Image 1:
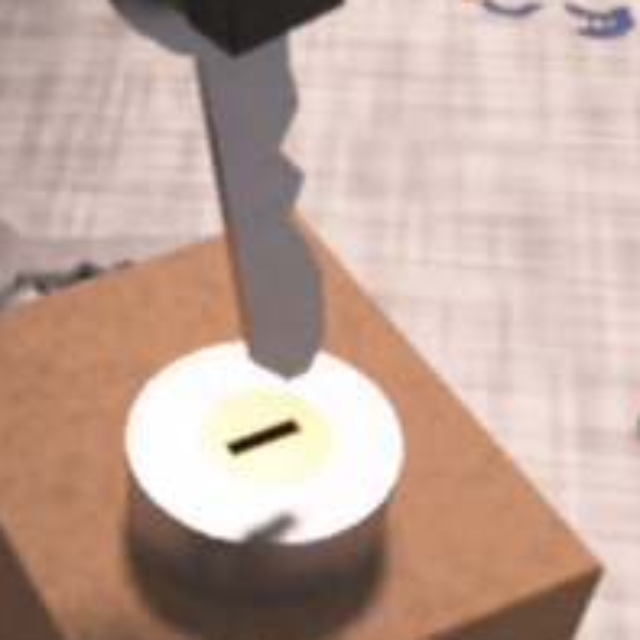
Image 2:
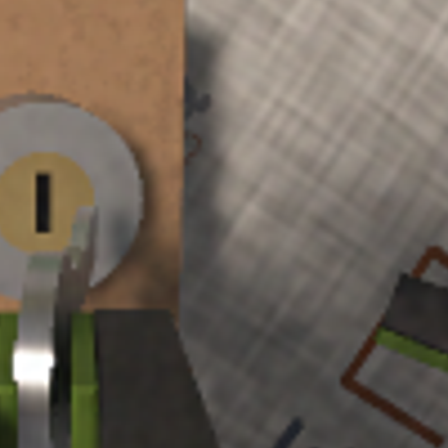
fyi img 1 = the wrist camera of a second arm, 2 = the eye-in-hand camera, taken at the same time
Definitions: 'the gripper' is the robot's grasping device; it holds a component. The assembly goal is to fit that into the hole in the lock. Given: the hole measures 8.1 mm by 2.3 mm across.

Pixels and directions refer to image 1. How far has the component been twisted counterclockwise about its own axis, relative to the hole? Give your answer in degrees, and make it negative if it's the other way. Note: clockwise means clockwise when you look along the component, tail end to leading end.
1
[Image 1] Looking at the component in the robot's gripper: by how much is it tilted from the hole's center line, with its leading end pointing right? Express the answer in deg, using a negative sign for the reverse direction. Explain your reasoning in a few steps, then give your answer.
Leading end at (293, 373)
30 mm back along its center line: (244, 60)
If it were straight, that would be at (335, 95)
The difference has a component of 96.6 px left
At about 13.05 px/mm, that's 96.6 / 13.05 = 7.4 mm
Its tail end leans asin(7.4 / 30) = 14° that way, so its leading end points right
So: 14
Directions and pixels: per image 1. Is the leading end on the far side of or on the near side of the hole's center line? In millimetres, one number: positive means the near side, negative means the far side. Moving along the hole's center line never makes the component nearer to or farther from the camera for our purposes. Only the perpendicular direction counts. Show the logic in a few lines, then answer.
Image 1: leading end at (293, 373), hole at (263, 437)
Image 2: leading end at (89, 223), hole at (43, 203)
Let g be the gap along the axis, d the offset away from image 1's camera, and s the offset to the right in image 1
s ≈ 2.0 mm
In image 1 it looks 6.1 mm out along the axis: 0.67 g + 0.74 d - 0.01 s = 6.1
In image 2 it looks 5.6 mm out along the axis: 0.27 g - 0.93 d - 0.24 s = 5.6
Solving: g = 12.4 mm, d = -2.9 mm
So: 2.9
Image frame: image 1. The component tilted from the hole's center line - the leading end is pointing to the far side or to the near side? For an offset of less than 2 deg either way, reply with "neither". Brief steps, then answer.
If it were straight, the component would be seen about 45° from end-on
It's seen about 57° from end-on
Its tail end leans 57 - 45 = 12° to the far side, so its leading end points to the near side
So: near side
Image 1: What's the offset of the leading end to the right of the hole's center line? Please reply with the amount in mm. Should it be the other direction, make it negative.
2.0
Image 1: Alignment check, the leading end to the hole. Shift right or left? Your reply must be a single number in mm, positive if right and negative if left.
-2.0
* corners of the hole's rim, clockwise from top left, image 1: (221, 443), (293, 416), (305, 431), (232, 459)
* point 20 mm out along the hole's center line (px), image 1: (283, 286)
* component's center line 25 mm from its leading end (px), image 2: (67, 297)
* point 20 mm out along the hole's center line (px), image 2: (73, 238)
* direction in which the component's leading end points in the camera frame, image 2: [0.13, -0.34, 0.93]
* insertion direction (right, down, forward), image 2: [-0.18, -0.25, 0.95]
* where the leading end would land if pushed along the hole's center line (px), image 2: (70, 203)
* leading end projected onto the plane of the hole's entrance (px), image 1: (280, 462)
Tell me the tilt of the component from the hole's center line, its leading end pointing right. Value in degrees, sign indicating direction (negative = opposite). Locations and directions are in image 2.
17
